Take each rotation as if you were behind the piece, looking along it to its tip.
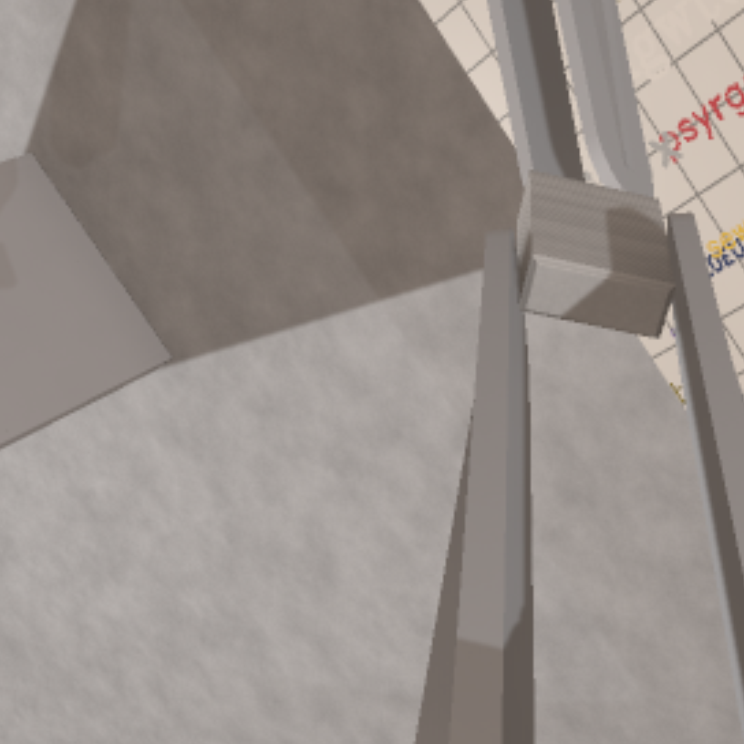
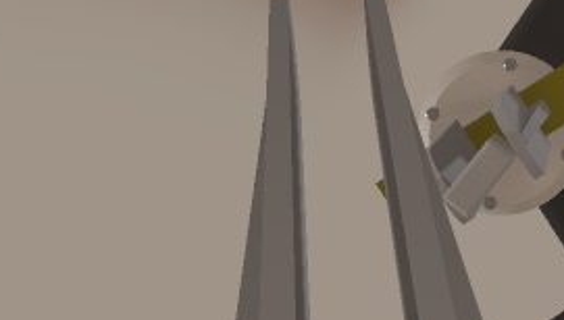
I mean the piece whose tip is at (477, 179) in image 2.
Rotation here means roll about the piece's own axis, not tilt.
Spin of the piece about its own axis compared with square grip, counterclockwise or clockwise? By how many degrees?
Clockwise, 19°
